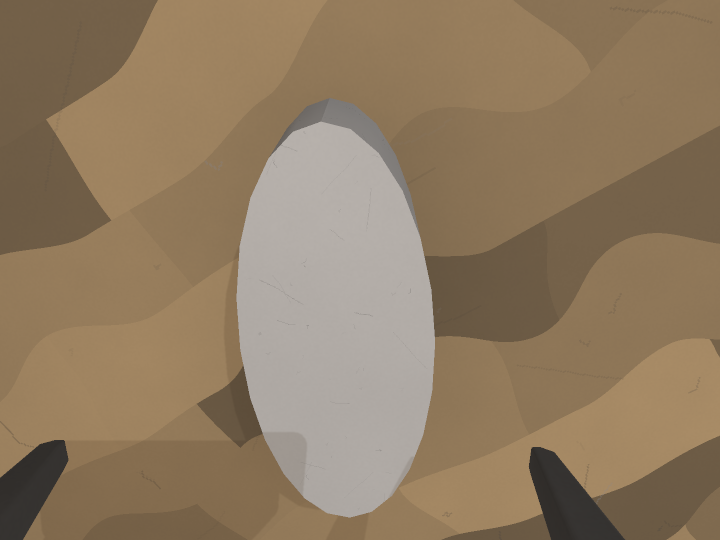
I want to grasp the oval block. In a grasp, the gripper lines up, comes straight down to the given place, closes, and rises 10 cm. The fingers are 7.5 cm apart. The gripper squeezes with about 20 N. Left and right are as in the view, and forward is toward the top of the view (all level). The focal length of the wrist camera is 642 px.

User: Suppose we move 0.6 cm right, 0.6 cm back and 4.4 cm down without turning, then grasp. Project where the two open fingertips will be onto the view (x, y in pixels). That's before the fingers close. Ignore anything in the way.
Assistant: [180, 345] and [508, 350]

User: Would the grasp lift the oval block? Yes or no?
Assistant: No

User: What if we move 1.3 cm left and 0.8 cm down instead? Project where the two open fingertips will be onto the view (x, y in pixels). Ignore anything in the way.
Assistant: [13, 421] and [446, 428]

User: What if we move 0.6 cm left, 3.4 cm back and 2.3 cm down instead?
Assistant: [111, 509] and [459, 515]

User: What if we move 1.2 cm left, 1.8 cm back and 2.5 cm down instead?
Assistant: [73, 441] and [433, 447]
